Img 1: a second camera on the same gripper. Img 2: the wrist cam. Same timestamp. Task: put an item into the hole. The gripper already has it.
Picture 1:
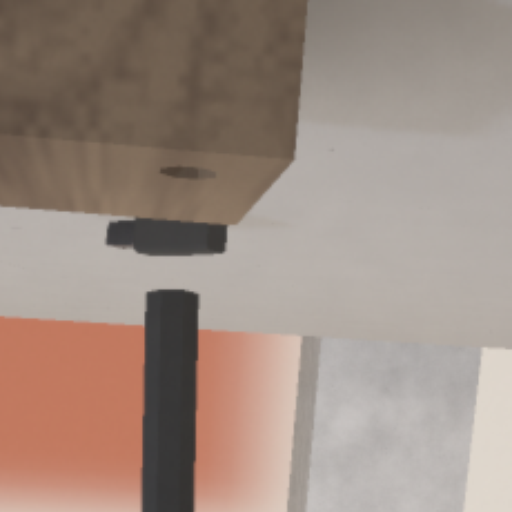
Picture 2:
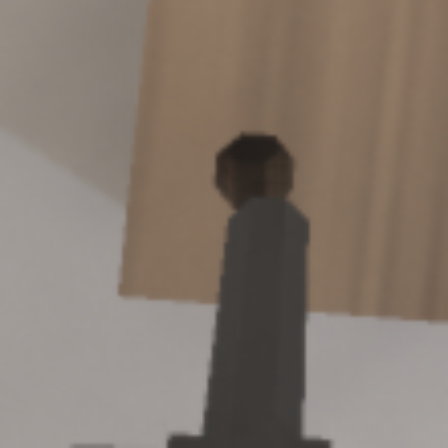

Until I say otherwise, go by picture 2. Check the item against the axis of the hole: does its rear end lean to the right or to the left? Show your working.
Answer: Tip at x=267, y=235
20 mm back along its center line: x=258, y=370
If it were straight, that would be at x=272, y=328
The difference has a component of 15.9 px to the left
At about 14.39 px/mm, that's 15.9 / 14.39 = 1.1 mm
Its rear end leans asin(1.1 / 20) = 3° that way, so its tip points to the right
Final answer: left
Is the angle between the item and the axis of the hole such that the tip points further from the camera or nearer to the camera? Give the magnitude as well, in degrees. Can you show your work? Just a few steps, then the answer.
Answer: Tip at x=267, y=235
20 mm back along its center line: x=258, y=370
If it were straight, that would be at x=272, y=328
The difference has a component of 42.5 px further from the camera
At about 14.17 px/mm, that's 42.5 / 14.17 = 3.0 mm
Its rear end leans asin(3.0 / 20) = 9° that way, so its tip points nearer to the camera
Final answer: 9° nearer
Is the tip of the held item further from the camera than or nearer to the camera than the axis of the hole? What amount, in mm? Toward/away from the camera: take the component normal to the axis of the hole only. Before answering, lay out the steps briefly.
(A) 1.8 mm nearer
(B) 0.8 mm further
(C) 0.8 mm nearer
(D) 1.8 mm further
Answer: Picture 2: tip at x=267, y=235, hole at x=254, y=172
Picture 1: tip at x=172, y=295, hole at x=188, y=172
Let g be the gap along the axis, d the offset away from picture 2's camera, and s the offset to the right in picture 2
s ≈ 0.9 mm
In picture 2 it looks 4.9 mm out along the axis: 0.28 g + 0.96 d - 0.01 s = 4.9
In picture 1 it looks 14.4 mm out along the axis: 0.98 g - 0.19 d + 0.01 s = 14.4
Solving: g = 14.8 mm, d = 0.8 mm
Final answer: B
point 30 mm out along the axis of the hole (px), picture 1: x=172, y=419
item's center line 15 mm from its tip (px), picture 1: x=169, y=416
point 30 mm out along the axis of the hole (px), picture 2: x=257, y=292
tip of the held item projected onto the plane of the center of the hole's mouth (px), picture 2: x=265, y=181
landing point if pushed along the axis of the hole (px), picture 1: x=180, y=171
